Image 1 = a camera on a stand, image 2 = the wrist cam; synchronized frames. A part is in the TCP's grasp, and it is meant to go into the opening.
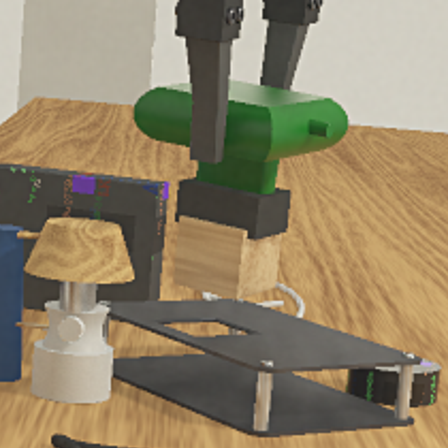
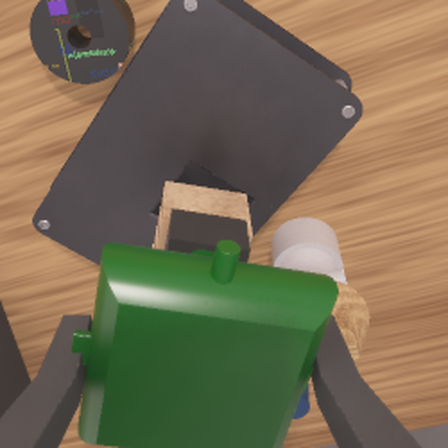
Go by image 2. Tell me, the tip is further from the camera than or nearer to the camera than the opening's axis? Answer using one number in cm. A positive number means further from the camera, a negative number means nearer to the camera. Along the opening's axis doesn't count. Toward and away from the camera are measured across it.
-0.59
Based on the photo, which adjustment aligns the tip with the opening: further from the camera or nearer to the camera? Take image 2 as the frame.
Further
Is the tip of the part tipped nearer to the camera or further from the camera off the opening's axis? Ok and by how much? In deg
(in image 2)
3° further
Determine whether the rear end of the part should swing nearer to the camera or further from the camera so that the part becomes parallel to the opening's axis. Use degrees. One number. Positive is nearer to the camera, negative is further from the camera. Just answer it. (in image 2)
-3
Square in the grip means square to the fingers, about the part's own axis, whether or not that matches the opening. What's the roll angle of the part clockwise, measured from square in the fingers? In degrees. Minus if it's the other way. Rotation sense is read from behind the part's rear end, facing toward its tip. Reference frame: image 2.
11
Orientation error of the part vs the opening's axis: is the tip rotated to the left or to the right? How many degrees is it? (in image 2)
4° left
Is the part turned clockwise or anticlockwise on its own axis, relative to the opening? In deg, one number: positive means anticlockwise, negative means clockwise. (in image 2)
23
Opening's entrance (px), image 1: [205, 326]
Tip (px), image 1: [224, 286]
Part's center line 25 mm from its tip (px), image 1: [231, 220]
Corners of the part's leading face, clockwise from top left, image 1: [175, 284], [213, 273], [273, 288], [236, 299]
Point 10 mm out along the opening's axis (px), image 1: [208, 300]
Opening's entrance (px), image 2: [202, 207]
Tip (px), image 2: [198, 219]
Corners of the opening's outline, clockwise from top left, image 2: [191, 162], [253, 201], [211, 248], [151, 213]
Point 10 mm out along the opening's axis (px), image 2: [200, 223]
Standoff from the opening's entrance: 1.62 cm
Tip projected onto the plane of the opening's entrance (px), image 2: [202, 194]
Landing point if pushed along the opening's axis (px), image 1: [220, 329]
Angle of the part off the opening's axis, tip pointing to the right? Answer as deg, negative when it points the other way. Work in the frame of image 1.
0
